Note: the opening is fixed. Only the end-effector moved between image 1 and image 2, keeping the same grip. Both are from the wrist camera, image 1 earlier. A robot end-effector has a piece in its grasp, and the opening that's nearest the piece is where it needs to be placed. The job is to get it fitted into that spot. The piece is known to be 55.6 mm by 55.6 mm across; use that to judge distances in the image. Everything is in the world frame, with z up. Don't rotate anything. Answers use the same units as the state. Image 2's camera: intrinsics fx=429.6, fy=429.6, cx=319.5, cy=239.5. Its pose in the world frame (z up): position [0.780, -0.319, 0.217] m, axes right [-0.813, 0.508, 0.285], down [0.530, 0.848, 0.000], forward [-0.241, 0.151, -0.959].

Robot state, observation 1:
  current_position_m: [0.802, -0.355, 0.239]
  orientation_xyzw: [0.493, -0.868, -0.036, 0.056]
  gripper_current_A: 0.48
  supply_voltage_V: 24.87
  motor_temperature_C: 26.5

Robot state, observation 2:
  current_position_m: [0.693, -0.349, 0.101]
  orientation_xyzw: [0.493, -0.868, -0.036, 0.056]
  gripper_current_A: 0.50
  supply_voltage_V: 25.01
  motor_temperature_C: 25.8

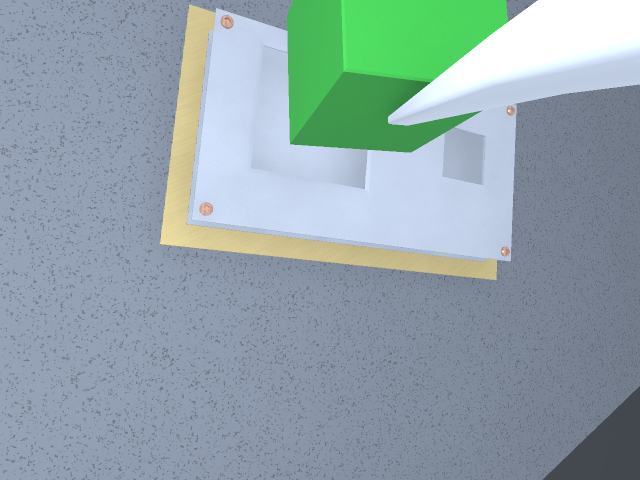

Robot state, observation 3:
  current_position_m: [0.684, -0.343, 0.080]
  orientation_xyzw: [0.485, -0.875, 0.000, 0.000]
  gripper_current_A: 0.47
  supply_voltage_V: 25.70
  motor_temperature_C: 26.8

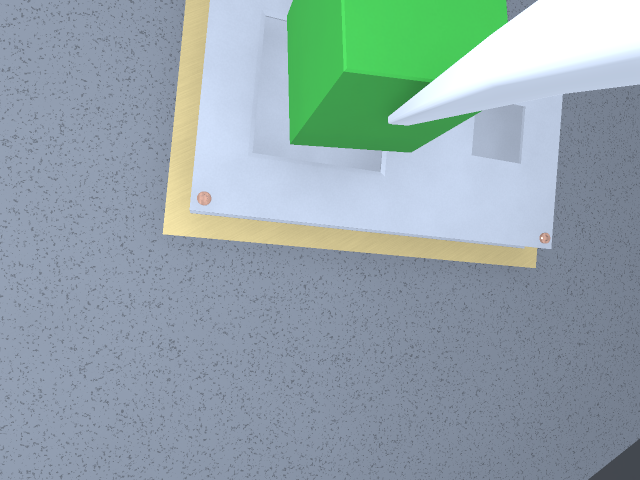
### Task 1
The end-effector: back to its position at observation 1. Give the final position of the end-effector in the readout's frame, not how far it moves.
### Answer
[0.802, -0.355, 0.239]
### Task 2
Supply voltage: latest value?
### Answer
25.70 V
